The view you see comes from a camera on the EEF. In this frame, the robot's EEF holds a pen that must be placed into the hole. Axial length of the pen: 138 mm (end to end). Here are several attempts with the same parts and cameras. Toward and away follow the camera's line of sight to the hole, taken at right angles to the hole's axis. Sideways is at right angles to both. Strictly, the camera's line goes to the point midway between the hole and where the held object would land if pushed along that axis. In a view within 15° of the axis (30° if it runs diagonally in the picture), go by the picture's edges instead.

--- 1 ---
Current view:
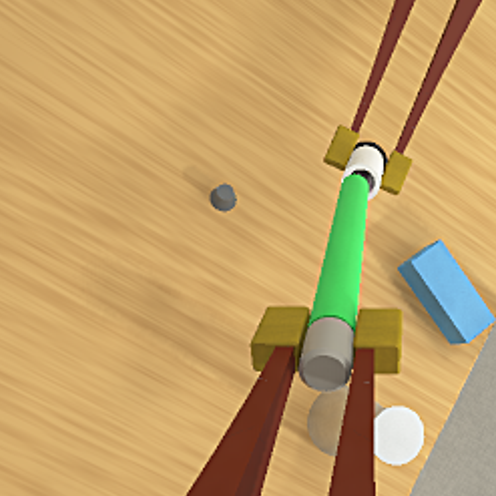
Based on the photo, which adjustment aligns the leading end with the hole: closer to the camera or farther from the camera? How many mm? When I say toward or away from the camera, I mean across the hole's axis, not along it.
Farther, 4.0 mm
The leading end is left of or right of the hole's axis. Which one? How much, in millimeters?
Left, 2.4 mm
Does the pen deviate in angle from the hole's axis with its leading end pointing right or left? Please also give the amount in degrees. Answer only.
Left, 2°

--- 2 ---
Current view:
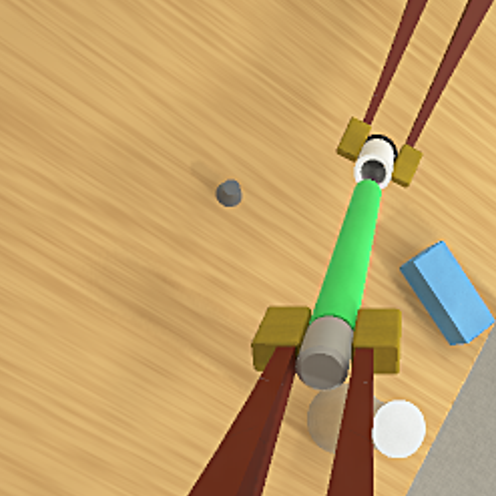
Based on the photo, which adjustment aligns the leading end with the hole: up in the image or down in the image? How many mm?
0.0 mm
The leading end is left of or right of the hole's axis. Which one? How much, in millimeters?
0.0 mm
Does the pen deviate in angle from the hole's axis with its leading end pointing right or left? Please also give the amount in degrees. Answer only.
0°

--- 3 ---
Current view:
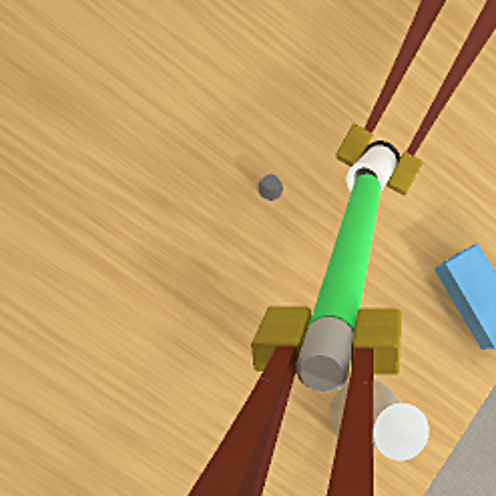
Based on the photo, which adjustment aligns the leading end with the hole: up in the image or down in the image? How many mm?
Down, 5.8 mm
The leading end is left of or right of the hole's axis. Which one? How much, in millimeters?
Right, 4.8 mm
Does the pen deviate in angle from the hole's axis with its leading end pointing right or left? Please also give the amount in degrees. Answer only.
Left, 9°

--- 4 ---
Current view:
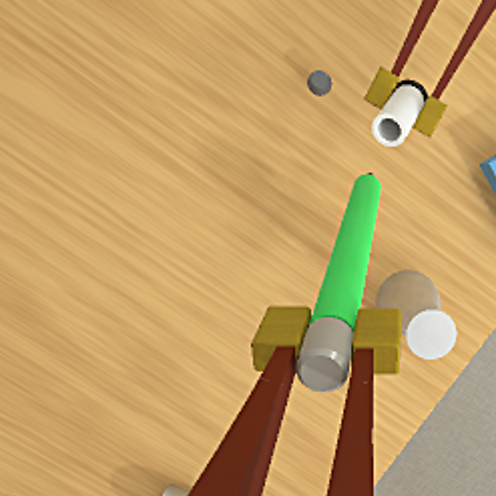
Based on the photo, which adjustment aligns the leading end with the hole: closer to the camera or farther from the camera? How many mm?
Farther, 2.8 mm
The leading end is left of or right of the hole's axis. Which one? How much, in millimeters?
Right, 3.4 mm
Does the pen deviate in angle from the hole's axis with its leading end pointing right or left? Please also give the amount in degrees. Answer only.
Left, 5°

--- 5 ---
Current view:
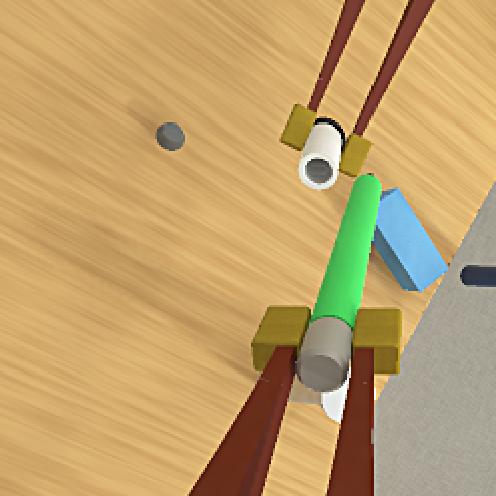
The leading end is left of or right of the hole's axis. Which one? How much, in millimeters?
Right, 19.6 mm
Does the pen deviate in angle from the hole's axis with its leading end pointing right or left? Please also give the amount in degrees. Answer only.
Right, 4°

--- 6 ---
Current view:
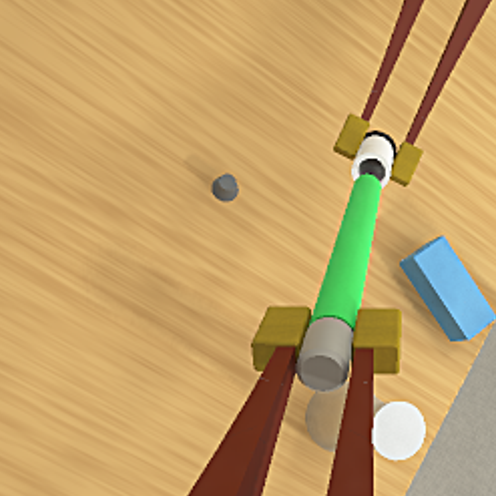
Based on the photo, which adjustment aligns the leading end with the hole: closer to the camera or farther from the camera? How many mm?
0.0 mm
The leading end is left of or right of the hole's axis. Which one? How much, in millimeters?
0.0 mm
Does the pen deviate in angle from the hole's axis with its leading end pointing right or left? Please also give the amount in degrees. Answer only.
0°

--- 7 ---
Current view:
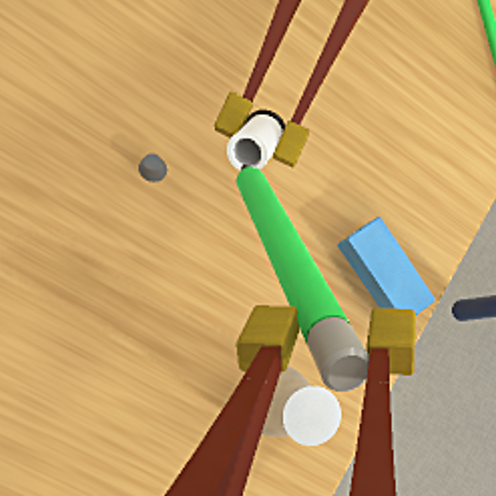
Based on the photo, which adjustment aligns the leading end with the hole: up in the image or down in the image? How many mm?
Up, 3.3 mm
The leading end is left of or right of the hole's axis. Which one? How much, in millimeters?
Left, 0.6 mm
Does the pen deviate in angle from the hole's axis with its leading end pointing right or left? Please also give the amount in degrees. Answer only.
Left, 21°
